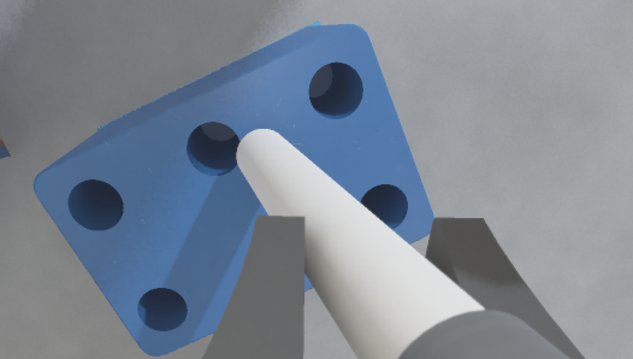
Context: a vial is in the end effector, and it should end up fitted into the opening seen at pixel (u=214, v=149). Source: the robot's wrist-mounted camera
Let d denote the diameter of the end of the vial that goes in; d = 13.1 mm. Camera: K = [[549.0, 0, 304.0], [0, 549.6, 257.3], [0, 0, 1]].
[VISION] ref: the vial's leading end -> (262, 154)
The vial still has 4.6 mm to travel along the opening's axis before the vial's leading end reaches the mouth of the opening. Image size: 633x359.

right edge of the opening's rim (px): (241, 148)
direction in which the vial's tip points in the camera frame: [-0.25, -0.38, 0.89]
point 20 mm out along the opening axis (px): (210, 167)
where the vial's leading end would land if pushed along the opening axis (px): (261, 151)
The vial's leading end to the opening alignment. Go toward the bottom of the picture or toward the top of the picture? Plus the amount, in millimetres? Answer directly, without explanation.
up, 1 mm
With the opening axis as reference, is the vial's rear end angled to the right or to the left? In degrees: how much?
right, 8 deg
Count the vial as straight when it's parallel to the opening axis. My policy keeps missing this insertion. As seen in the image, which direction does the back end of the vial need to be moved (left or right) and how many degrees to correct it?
Left, 8 degrees
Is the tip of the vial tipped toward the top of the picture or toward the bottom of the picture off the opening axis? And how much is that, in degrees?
0 deg
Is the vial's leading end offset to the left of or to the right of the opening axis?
right
